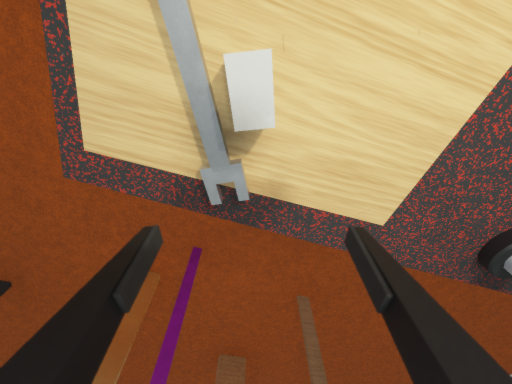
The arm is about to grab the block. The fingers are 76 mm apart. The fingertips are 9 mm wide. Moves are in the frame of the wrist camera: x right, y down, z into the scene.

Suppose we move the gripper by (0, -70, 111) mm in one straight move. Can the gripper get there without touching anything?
Yes.
